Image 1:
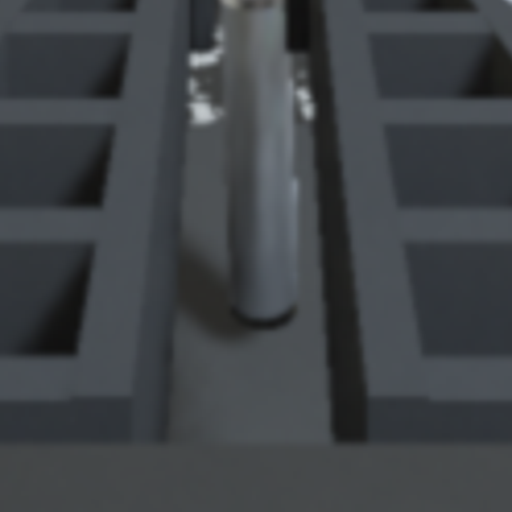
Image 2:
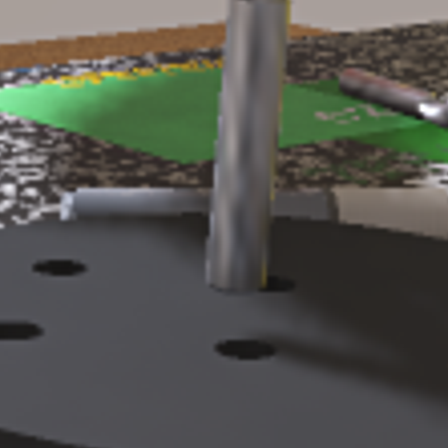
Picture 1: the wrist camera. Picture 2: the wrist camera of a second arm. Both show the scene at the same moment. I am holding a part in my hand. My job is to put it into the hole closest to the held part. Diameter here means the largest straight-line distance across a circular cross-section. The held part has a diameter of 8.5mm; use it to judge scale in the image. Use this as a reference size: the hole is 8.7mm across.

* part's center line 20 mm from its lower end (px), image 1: (259, 156)
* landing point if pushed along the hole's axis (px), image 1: (263, 347)
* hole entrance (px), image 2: (245, 349)
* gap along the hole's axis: 7 mm
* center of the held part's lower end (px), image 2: (235, 286)
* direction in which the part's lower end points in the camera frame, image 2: [-0.09, 0.96, 0.27]
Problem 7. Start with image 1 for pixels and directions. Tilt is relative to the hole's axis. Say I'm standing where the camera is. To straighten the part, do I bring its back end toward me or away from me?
Toward
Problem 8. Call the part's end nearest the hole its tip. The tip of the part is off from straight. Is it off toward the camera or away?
toward
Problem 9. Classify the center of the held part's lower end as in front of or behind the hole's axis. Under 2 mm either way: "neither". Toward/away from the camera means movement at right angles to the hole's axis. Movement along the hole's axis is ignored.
in front
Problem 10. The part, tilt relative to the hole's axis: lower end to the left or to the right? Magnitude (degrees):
1.5° right
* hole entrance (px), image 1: (264, 307)
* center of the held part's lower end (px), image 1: (263, 301)
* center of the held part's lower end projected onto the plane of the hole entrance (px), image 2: (232, 332)
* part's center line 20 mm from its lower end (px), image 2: (246, 150)
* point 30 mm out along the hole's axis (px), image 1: (264, 104)
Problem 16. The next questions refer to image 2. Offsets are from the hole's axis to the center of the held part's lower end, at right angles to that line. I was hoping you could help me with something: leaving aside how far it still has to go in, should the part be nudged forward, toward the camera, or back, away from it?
forward
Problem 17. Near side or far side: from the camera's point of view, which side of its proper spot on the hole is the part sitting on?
Far side
